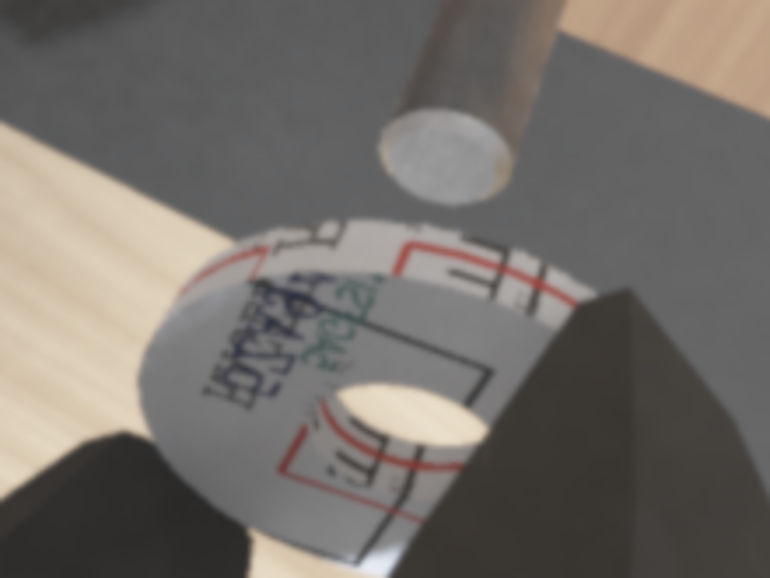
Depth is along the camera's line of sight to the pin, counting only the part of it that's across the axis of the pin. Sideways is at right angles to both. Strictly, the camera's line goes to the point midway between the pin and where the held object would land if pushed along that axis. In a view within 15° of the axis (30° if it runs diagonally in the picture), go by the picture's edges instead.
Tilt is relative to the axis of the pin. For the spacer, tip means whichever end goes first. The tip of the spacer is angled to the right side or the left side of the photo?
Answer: It is angled to the right side.

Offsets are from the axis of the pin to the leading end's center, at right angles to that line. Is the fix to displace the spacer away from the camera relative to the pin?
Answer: Yes

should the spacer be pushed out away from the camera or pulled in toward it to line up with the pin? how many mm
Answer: pushed out away from the camera, 7 mm

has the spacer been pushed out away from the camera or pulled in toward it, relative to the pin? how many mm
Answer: pulled in toward the camera, 7 mm

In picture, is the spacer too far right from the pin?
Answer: Yes

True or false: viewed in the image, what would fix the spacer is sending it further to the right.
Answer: False

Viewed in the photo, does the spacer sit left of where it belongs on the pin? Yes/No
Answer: No
